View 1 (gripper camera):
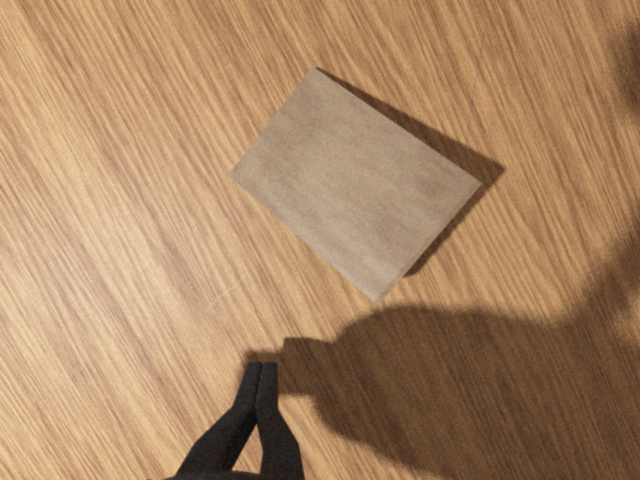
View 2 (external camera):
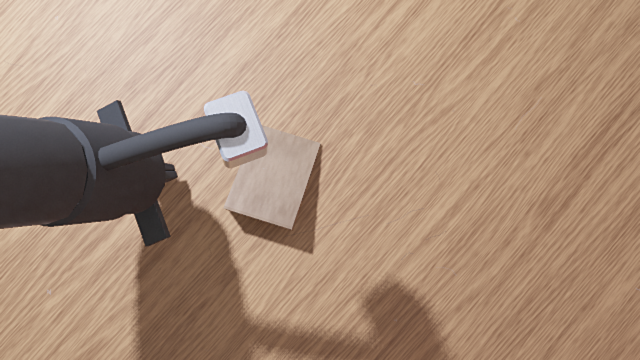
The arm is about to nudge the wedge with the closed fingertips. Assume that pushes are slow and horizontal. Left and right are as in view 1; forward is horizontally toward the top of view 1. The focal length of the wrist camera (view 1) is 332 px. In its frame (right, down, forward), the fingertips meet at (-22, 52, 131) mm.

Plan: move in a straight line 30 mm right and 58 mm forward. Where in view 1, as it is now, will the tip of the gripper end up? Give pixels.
(341, 224)

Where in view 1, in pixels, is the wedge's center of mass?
(361, 196)

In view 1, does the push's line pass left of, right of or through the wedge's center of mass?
Through it

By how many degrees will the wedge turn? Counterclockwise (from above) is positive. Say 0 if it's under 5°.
0

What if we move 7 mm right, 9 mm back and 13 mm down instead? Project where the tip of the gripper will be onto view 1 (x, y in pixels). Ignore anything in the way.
(284, 378)
